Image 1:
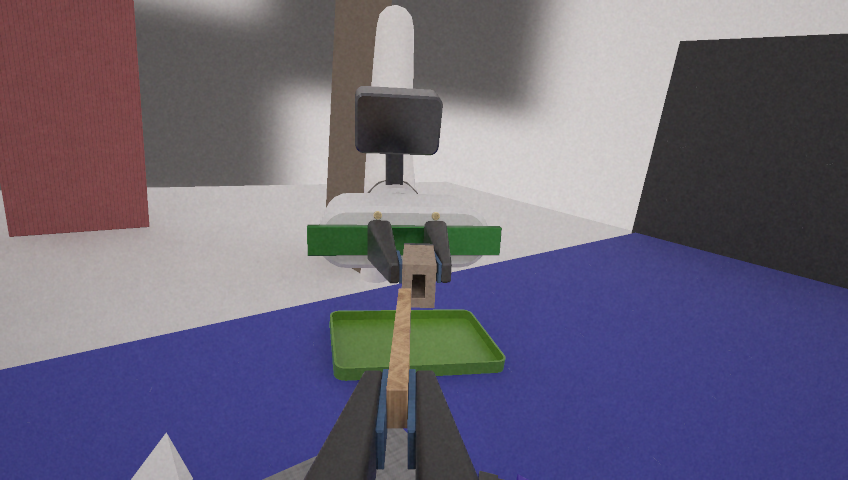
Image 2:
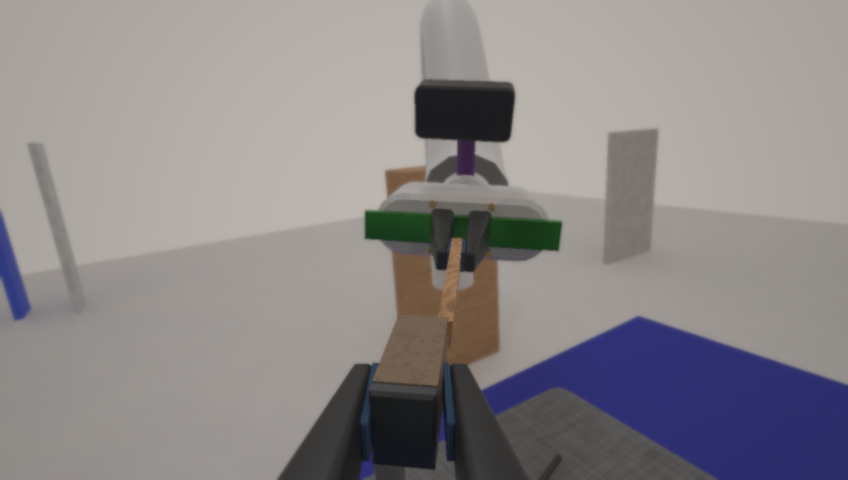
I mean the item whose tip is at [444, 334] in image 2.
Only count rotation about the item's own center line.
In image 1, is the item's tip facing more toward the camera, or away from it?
away

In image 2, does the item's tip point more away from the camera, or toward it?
toward

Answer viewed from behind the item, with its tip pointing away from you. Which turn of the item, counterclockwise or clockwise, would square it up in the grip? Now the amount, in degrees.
0°
